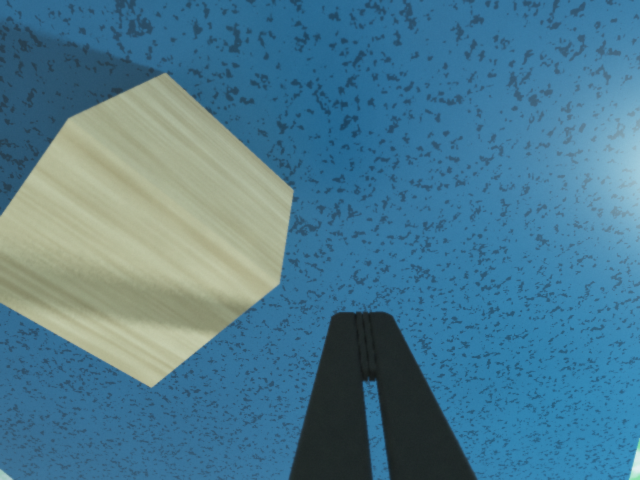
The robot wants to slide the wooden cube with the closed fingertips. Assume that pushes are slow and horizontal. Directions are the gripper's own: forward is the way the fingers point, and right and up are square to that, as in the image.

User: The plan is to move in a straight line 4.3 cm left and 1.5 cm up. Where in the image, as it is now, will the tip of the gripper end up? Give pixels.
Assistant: (198, 275)

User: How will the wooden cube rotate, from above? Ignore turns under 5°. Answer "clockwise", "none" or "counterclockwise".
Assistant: none
